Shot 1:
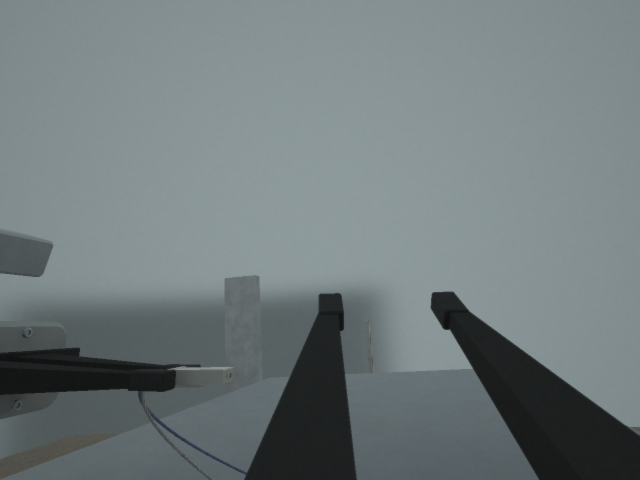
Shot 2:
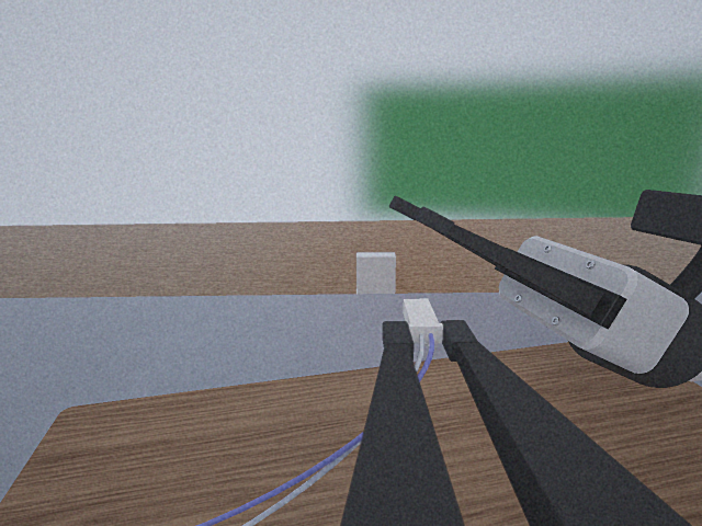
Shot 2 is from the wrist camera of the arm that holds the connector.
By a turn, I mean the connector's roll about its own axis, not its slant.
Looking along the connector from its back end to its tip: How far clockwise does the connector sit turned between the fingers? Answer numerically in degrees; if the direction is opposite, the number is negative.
0.0
